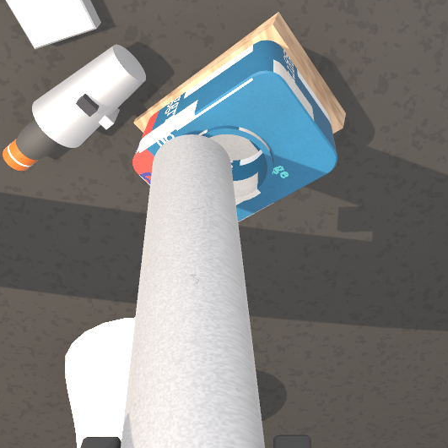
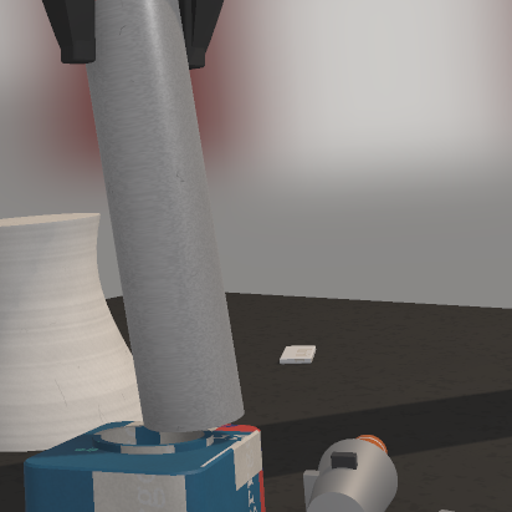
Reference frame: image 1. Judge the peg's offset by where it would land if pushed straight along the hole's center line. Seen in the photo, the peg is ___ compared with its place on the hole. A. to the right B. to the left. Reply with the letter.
B

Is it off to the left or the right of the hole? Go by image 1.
left

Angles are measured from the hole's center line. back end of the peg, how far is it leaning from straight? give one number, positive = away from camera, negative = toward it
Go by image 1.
-2°

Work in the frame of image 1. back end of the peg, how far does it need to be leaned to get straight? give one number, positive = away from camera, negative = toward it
+2°

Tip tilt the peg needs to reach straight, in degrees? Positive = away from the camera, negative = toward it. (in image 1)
-2°

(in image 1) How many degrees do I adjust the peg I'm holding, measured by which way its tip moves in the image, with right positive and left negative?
7°

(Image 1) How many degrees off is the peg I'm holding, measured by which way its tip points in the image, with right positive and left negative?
-7°
